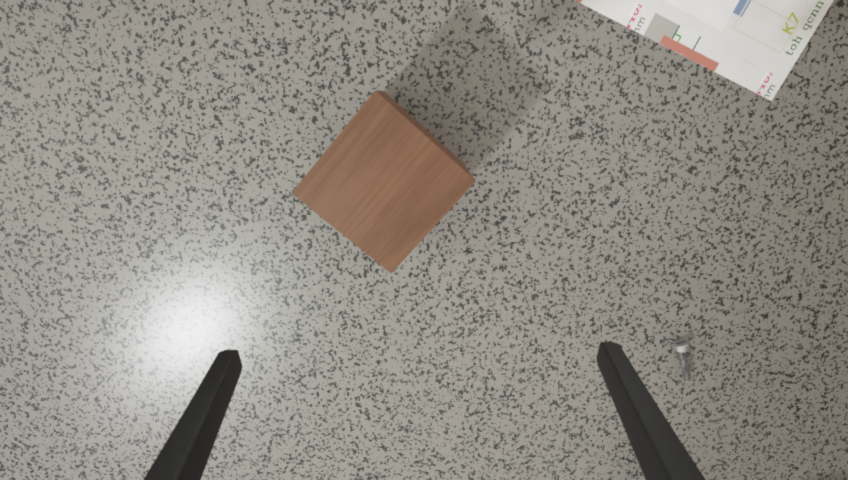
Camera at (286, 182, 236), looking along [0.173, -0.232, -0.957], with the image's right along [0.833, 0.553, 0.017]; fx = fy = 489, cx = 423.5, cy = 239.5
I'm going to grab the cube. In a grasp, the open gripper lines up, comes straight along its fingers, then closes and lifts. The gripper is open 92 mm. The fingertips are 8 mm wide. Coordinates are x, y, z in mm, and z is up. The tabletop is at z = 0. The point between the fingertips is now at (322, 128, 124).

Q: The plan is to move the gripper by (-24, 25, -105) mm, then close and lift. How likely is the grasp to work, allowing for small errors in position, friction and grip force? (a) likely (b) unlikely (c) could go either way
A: a

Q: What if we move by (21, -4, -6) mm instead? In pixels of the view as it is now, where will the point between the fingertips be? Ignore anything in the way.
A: (475, 389)
